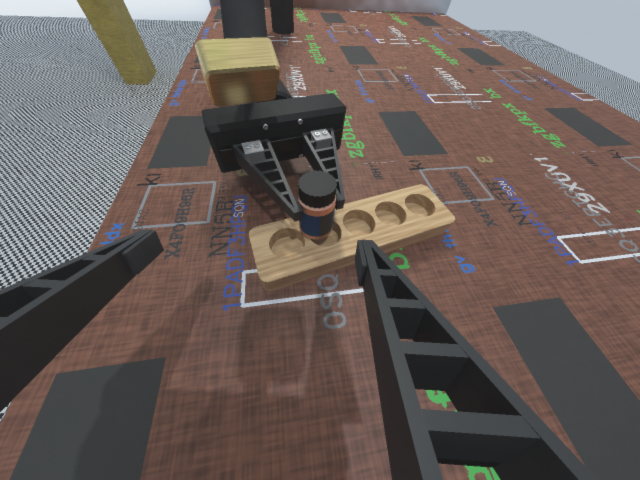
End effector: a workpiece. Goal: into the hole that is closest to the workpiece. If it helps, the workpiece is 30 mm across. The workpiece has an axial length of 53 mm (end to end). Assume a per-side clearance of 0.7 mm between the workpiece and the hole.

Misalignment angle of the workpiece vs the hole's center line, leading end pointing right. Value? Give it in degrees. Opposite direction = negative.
1

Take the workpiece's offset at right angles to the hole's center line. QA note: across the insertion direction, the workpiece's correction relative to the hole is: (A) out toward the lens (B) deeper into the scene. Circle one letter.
A

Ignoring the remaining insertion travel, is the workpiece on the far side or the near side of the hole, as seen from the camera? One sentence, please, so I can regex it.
It is on the far side.
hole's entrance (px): [324, 231]
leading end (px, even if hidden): [315, 227]
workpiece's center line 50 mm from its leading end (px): [317, 186]
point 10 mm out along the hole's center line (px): [325, 225]
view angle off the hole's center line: 35°
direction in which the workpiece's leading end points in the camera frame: [-0.03, 0.60, 0.80]
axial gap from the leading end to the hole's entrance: 0.7 mm
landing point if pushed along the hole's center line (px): [315, 227]
